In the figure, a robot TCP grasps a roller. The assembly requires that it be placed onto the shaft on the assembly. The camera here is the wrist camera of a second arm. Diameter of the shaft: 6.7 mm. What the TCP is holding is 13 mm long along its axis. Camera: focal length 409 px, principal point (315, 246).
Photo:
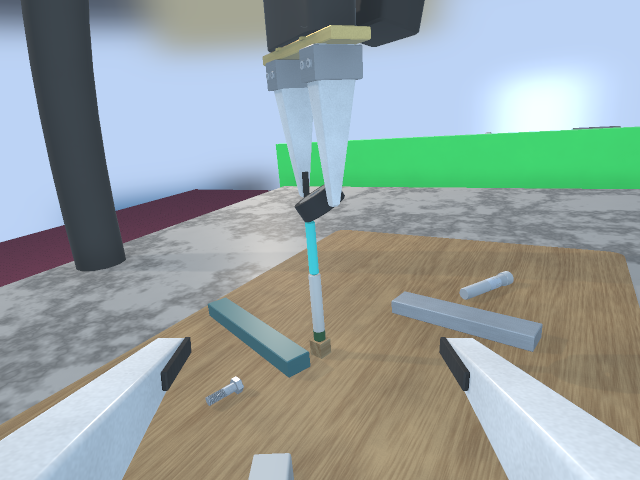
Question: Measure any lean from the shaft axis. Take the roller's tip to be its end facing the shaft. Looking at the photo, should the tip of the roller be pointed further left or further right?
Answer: It should be pointed further left.
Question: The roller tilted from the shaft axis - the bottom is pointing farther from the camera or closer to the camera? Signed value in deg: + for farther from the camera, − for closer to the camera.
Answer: -4
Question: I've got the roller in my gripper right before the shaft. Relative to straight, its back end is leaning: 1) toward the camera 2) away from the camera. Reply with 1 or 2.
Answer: 2
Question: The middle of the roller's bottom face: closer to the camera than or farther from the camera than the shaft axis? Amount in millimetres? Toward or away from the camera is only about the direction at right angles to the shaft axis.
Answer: Hard to tell from this view: somewhere between 12.0 mm closer and 0.0 mm. I'd look again from closer, or from another side.
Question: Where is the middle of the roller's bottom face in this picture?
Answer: (325, 209)
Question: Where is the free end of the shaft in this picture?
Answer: (309, 220)
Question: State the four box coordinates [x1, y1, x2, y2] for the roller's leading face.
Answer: [305, 195, 345, 223]
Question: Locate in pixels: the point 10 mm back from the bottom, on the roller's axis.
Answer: (316, 196)
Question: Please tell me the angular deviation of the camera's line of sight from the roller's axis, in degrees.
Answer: 81 degrees
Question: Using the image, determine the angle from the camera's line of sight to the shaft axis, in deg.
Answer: 76 degrees
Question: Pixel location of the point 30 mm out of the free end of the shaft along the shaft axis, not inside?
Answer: (305, 175)
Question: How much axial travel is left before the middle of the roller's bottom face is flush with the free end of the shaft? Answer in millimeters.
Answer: 7.5 mm
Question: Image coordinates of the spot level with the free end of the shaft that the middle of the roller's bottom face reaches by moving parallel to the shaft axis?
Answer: (326, 220)
